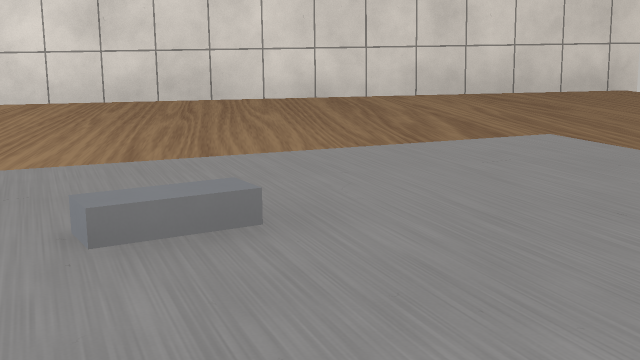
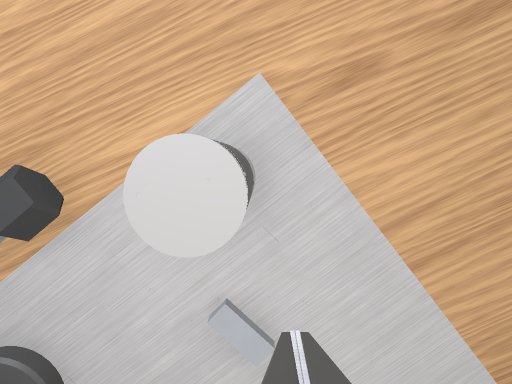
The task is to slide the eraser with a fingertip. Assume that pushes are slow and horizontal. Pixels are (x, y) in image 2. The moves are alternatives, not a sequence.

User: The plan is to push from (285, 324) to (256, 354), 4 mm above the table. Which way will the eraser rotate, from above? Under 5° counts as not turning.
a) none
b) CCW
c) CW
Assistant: c

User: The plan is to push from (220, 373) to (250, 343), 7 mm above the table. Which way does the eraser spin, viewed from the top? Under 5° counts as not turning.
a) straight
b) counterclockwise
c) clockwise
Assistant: b

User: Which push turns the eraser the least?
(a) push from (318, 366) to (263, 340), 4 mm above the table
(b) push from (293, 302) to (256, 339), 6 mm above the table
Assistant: (a)
